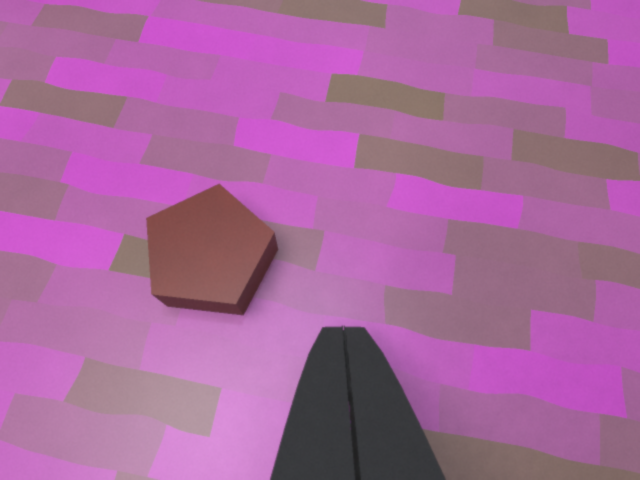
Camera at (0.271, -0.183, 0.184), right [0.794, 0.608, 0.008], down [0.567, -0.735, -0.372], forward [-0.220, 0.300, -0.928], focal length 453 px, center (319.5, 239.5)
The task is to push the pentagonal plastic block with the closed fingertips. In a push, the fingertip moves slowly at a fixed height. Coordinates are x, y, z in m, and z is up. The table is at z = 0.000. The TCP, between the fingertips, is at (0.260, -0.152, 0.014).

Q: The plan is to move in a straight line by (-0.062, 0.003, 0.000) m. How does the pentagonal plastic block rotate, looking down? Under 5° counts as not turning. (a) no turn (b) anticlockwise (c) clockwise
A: b
